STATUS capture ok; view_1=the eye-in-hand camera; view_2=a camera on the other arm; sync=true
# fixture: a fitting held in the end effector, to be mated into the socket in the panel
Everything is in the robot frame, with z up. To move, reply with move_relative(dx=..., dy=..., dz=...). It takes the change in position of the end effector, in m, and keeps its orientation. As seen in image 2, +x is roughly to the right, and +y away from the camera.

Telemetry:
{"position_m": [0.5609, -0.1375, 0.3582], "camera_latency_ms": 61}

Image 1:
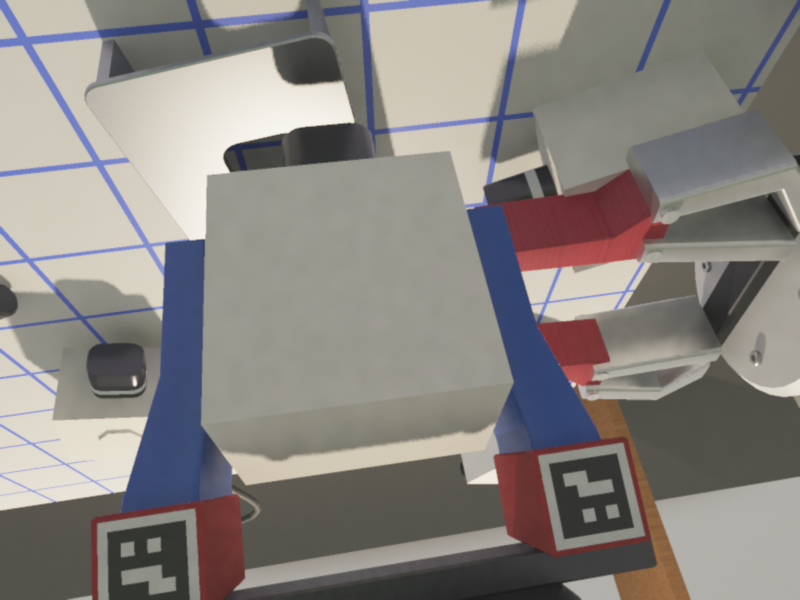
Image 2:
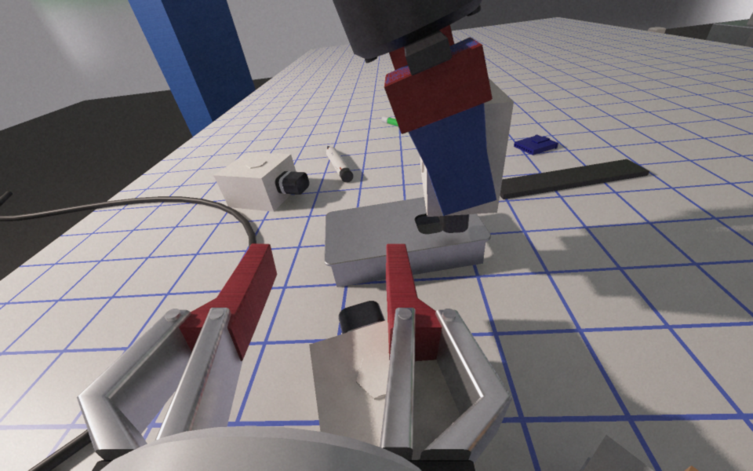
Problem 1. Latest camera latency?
61 ms
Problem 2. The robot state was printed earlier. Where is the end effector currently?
[0.5609, -0.1375, 0.3582]
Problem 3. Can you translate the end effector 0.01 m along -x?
move_relative(dx=-0.0100, dy=0.0000, dz=0.0000)
